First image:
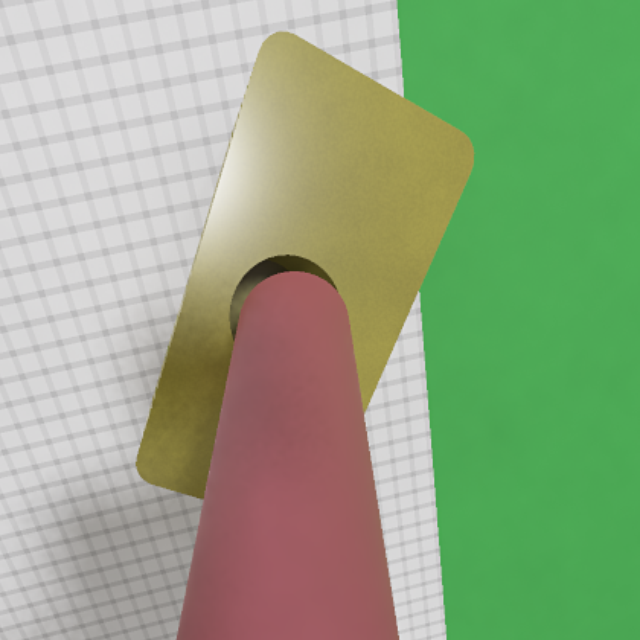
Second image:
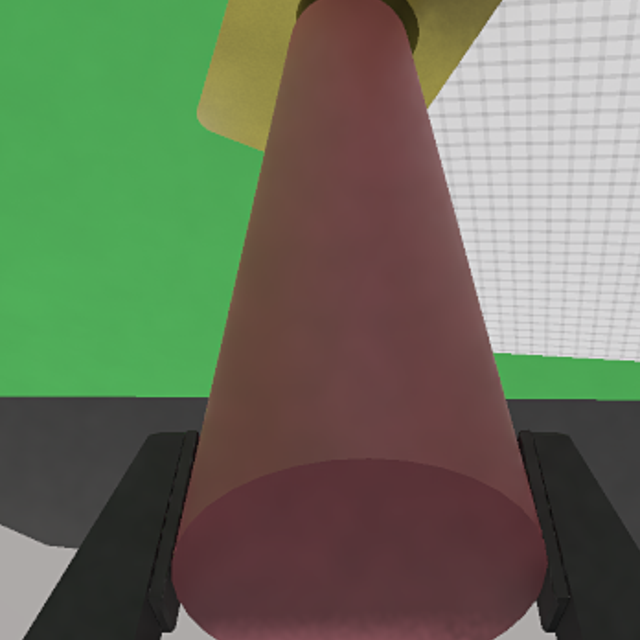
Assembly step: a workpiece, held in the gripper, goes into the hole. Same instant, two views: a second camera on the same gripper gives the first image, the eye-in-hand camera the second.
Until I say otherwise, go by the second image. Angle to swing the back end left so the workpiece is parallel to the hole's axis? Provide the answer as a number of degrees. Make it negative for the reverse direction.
6
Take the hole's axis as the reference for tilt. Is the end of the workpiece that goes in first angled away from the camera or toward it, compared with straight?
away
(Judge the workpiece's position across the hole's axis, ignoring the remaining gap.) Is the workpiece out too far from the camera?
No
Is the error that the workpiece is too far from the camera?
No
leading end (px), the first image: [294, 328]
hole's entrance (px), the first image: [286, 318]
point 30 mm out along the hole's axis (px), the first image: [307, 328]
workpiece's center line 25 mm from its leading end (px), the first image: [293, 374]
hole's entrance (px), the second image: [356, 29]
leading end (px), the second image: [349, 51]
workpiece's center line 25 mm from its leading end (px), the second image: [349, 89]
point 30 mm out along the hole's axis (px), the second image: [335, 105]
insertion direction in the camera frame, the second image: [0.16, -0.73, 0.67]
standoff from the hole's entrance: 11.6 mm
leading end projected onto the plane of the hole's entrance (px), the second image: [356, 24]
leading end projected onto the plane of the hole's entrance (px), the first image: [286, 325]
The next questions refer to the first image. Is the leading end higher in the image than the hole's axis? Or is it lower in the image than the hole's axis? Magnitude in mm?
1.8 mm lower
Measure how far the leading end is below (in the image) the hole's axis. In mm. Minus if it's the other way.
1.8
